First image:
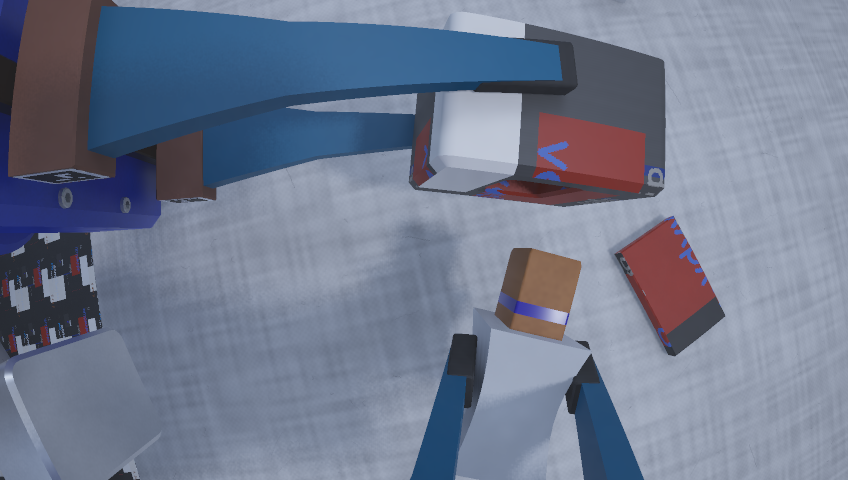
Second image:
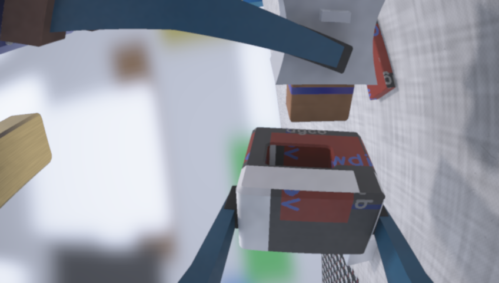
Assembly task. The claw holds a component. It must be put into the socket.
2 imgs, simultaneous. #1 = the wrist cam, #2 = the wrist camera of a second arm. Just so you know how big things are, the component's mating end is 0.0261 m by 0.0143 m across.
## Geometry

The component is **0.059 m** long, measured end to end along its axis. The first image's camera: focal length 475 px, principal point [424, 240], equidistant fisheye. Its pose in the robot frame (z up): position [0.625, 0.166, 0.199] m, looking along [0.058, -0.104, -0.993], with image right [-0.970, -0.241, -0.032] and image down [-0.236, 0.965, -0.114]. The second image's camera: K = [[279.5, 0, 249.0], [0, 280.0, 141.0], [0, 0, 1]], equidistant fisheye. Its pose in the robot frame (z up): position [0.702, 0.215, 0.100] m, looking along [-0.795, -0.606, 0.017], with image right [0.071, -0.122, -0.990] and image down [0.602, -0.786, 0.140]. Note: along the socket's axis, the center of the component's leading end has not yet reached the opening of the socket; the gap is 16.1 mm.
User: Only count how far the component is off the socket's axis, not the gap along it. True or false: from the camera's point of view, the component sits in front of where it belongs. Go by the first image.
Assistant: False

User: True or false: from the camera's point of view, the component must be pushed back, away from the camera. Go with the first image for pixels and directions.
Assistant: False

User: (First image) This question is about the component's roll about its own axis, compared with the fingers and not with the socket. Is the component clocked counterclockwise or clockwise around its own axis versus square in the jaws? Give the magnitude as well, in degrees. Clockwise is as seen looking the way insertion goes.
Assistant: Clockwise, 8°

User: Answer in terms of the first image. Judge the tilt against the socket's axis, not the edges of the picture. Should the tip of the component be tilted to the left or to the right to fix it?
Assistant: The tip should be tilted to the left.

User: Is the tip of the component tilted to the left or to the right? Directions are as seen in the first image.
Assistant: The tip is tilted to the right.

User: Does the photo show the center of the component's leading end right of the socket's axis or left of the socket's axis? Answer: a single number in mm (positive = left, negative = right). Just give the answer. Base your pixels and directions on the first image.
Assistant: -6

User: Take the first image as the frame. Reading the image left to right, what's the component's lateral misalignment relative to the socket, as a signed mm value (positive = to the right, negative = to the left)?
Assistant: +6 mm

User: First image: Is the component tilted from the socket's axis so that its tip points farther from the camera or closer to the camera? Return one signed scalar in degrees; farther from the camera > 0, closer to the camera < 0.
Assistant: 3

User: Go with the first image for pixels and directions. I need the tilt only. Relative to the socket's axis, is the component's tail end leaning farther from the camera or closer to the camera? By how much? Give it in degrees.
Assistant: Closer, 3°

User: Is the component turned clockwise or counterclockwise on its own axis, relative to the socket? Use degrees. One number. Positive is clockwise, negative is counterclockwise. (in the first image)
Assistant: -8

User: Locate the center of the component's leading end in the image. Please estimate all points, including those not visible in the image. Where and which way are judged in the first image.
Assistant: [544, 254]

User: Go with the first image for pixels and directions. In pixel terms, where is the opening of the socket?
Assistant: [526, 190]

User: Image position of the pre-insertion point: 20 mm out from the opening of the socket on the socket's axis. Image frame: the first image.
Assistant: [519, 267]

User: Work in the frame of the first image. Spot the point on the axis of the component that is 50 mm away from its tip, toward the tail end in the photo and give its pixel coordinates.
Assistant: [496, 423]

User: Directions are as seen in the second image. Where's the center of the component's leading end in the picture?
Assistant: [316, 113]

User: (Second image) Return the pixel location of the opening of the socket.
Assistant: [299, 154]

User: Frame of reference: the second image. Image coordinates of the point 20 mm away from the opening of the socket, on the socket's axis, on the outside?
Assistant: [303, 112]

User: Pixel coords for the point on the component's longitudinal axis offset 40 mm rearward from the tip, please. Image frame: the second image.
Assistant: [324, 24]

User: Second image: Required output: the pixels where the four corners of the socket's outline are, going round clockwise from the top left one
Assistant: [268, 142], [330, 146], [335, 167], [264, 163]

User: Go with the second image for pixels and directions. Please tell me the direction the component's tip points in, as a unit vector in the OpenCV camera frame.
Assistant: [0.03, 0.79, 0.62]

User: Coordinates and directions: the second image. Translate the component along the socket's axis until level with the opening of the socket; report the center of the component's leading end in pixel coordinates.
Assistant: [313, 144]

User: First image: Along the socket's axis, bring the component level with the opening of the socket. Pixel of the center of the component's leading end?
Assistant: [549, 196]

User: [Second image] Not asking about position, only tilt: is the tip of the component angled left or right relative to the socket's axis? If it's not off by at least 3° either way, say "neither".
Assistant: neither

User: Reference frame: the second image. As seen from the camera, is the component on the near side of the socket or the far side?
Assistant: far

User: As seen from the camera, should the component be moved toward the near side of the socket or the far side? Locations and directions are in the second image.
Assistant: near

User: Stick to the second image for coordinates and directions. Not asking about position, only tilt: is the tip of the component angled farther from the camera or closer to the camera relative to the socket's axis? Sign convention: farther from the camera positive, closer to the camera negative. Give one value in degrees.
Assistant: 9

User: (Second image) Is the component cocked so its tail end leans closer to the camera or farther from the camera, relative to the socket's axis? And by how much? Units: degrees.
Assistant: Closer, 9°
